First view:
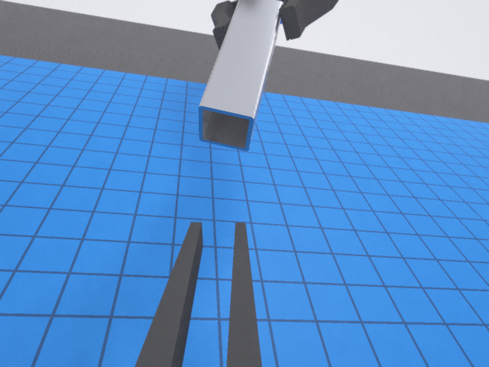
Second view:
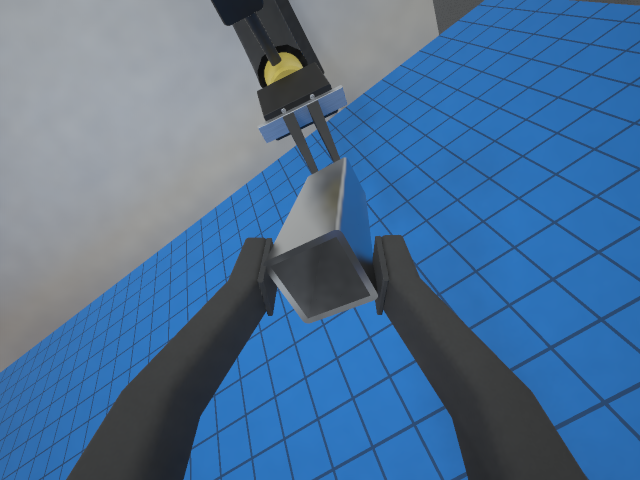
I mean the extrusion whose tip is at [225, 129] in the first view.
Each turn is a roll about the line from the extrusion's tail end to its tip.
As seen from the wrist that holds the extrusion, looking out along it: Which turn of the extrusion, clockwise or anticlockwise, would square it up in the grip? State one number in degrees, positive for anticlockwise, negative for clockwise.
-27

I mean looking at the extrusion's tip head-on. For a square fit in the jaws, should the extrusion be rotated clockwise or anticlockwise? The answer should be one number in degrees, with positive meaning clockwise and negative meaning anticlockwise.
-27
